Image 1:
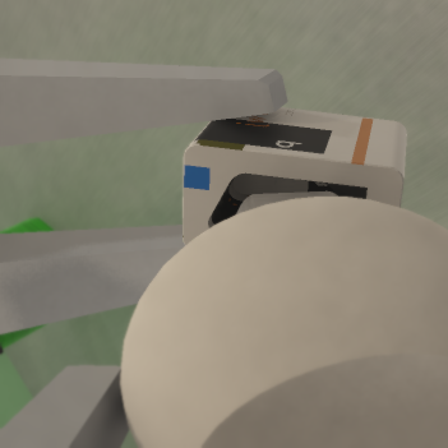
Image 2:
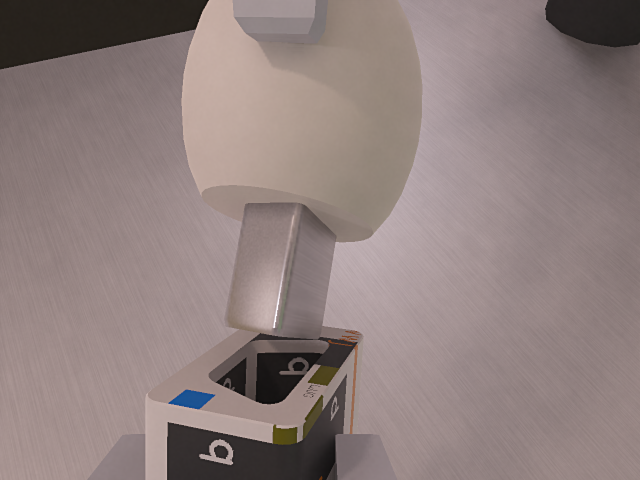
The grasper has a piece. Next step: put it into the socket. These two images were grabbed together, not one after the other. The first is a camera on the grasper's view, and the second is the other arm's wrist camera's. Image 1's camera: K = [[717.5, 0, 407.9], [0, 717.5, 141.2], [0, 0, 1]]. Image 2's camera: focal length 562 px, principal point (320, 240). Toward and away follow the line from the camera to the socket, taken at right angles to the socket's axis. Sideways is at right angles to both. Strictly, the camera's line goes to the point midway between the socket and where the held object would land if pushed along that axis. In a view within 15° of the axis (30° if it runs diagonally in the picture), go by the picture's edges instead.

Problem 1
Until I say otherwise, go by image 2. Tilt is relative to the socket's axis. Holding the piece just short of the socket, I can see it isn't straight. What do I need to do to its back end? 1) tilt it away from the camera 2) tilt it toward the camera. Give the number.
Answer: 2
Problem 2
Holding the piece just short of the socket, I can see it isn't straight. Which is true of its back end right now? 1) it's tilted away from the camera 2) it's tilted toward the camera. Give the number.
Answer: 1
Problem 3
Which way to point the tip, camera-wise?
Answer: Away from the camera.
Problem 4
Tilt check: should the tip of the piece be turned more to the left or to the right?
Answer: right
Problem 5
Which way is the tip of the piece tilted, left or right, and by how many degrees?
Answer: Left, 8 degrees
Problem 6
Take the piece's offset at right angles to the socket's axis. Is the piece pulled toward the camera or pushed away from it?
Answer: pushed
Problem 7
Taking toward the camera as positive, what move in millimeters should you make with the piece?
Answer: 2 mm
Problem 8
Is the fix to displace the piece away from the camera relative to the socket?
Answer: No
